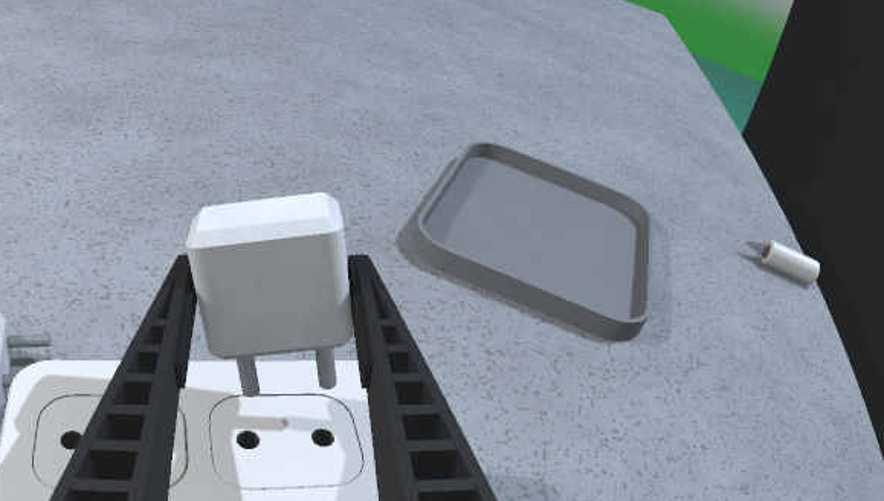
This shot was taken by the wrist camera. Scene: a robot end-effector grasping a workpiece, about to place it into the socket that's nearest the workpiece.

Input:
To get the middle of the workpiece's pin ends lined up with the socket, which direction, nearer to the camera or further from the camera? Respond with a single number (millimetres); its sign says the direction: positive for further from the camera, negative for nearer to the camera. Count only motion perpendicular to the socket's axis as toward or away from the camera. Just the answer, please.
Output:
-7.3
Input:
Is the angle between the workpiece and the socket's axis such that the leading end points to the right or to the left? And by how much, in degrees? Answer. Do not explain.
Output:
right, 16°
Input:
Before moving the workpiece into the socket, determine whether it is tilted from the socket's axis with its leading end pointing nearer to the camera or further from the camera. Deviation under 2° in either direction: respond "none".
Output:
nearer
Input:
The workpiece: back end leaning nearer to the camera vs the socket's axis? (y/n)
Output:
no
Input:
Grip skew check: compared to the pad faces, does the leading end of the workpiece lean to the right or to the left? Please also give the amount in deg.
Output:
right, 8°
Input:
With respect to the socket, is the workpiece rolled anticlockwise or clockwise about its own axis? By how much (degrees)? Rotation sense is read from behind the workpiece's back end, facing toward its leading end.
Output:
clockwise, 8°
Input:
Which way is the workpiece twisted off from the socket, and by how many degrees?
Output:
Clockwise, 8°
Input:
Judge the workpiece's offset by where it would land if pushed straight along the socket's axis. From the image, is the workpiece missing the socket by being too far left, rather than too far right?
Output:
Yes
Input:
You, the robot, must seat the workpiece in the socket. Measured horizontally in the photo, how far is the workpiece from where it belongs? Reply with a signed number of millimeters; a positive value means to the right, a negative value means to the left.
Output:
-1.5 mm
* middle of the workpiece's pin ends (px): (289, 389)
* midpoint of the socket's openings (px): (285, 438)
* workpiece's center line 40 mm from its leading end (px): (267, 241)
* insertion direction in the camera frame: [-0.12, 0.77, 0.62]
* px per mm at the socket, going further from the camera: 3.1
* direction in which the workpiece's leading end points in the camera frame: [0.13, 0.88, 0.46]
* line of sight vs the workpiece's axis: 54°
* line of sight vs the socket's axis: 39°
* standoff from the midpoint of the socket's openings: 10.2 mm
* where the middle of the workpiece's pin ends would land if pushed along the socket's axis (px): (284, 416)
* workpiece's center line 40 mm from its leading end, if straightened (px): (315, 259)
